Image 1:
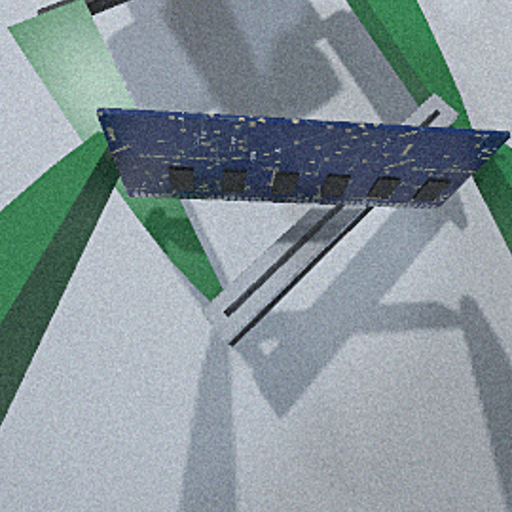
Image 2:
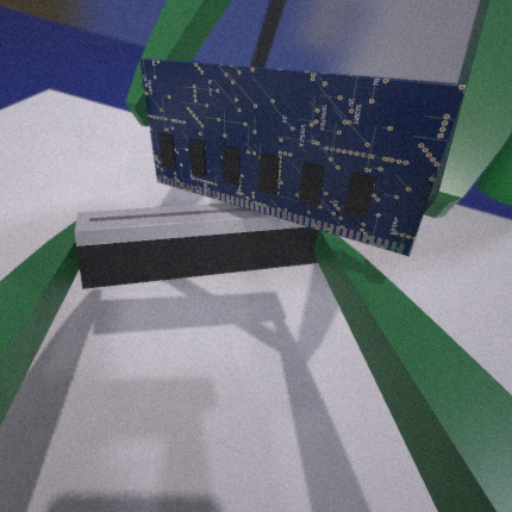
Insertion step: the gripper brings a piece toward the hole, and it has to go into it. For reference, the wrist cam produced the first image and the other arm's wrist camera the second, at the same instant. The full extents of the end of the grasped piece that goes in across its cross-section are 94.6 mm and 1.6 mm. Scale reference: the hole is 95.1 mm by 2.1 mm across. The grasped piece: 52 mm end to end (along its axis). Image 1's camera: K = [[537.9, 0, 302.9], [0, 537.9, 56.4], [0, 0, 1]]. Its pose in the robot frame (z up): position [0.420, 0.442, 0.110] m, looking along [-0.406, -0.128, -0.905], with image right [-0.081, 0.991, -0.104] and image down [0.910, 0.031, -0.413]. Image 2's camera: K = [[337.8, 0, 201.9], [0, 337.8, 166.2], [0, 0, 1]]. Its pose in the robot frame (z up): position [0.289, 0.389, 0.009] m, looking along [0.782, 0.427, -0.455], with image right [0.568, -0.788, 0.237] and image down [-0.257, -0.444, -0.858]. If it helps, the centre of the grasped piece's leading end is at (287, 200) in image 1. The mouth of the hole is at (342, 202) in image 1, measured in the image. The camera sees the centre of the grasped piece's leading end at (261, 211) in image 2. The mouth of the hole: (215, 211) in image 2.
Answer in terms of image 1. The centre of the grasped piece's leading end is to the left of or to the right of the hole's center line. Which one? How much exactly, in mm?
Left, 16.9 mm

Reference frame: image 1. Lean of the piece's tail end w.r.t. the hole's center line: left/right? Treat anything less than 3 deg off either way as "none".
Right

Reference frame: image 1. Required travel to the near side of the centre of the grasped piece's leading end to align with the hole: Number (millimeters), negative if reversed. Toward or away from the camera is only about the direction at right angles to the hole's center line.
-5.2

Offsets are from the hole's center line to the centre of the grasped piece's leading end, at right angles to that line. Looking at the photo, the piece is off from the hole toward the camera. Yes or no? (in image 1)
Yes

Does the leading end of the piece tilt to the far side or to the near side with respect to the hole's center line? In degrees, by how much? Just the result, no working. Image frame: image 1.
Near side, 6 deg

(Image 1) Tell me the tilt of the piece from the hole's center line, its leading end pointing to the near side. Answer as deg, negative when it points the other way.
6

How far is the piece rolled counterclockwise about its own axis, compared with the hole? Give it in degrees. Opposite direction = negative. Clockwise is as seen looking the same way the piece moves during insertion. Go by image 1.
-43

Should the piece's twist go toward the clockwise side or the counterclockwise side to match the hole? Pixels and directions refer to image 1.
counterclockwise
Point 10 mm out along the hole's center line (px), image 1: (346, 193)
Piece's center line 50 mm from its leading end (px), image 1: (311, 125)
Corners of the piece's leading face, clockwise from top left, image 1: (137, 191), (429, 204), (430, 209), (136, 197)
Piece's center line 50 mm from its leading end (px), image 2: (266, 74)
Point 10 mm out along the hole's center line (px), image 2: (218, 189)
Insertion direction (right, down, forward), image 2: [-0.07, 0.88, 0.47]
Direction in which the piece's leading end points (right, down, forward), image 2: [0.05, 0.87, 0.49]
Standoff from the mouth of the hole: 6.6 mm
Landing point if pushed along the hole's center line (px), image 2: (258, 226)
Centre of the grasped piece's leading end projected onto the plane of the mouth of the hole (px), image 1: (287, 206)

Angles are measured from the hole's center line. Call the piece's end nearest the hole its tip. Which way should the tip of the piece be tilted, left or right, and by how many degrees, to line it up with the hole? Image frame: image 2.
Left, 7 degrees

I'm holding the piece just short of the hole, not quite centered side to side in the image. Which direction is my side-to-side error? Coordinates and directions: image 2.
Rightward.

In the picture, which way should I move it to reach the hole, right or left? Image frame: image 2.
left

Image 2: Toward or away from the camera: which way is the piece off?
Toward the camera

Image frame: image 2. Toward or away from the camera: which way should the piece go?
Away from the camera
